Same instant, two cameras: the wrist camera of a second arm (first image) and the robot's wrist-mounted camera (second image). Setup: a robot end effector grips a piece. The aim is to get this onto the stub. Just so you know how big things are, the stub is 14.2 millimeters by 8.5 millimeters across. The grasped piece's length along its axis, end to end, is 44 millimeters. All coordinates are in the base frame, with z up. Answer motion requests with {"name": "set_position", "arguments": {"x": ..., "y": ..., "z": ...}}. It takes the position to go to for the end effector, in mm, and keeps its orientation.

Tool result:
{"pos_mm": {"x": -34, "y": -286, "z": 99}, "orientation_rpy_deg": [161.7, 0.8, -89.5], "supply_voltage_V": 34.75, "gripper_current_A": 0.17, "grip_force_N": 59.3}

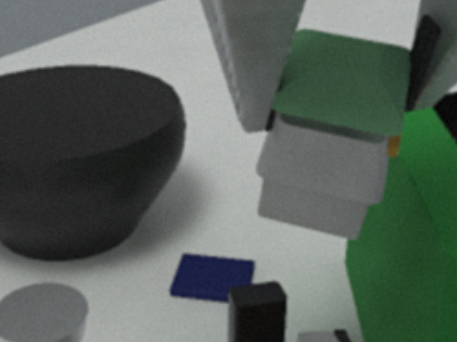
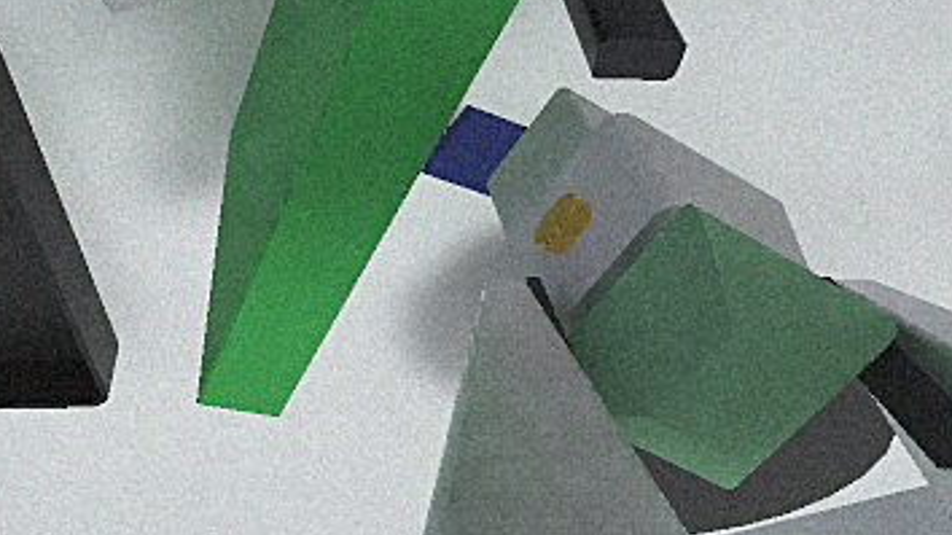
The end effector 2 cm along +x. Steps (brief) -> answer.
Now at {"x": -34, "y": -286, "z": 99}
Move by {"x": 20, "y": 0, "z": 0}
x: -34 + 20 = -14
y: -286 + 0 = -286
z: 99 + 0 = 99
So: {"name": "set_position", "arguments": {"x": -14, "y": -286, "z": 99}}

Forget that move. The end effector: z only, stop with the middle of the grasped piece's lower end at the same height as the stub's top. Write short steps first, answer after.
Now at {"x": -34, "y": -286, "z": 99}
Move by {"x": 0, "y": 0, "z": -25}
x: -34 + 0 = -34
y: -286 + 0 = -286
z: 99 - 25 = 74
So: {"name": "set_position", "arguments": {"x": -34, "y": -286, "z": 74}}
